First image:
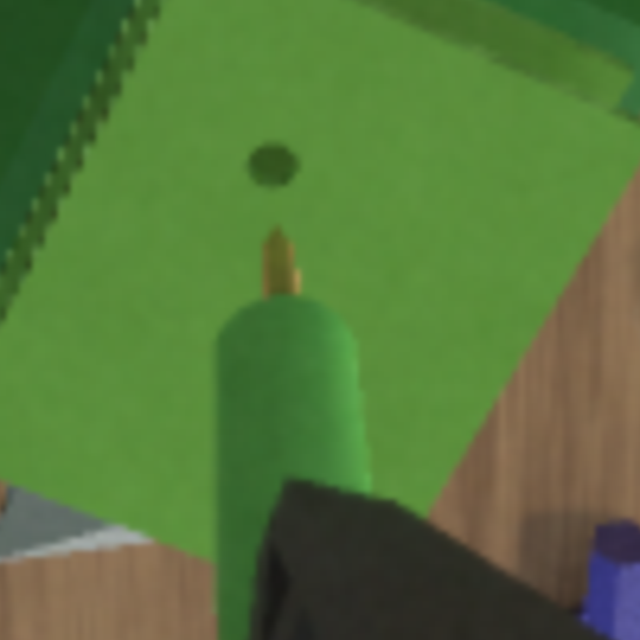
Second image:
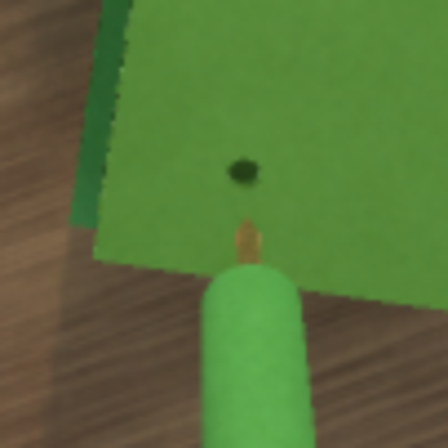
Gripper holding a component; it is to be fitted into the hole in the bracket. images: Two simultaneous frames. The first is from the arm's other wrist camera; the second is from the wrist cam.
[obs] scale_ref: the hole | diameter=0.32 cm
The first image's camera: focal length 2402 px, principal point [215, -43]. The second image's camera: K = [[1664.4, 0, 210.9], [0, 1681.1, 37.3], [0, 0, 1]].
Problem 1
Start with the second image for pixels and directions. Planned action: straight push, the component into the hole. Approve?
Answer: Yes. It's lined up and straight, so guide it straight in.
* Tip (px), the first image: [276, 227]
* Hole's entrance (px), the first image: [272, 165]
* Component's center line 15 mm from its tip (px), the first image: [284, 361]
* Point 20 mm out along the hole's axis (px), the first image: [282, 332]
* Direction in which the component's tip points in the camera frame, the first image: [-0.01, -0.39, 0.92]
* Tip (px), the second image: [246, 217]
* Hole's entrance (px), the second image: [244, 175]
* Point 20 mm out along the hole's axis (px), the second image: [250, 290]
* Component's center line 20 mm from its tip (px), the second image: [253, 346]
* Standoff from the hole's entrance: 8 mm
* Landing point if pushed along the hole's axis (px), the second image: [244, 175]
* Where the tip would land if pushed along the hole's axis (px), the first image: [272, 165]
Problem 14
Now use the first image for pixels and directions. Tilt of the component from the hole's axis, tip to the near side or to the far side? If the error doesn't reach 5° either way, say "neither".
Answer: neither
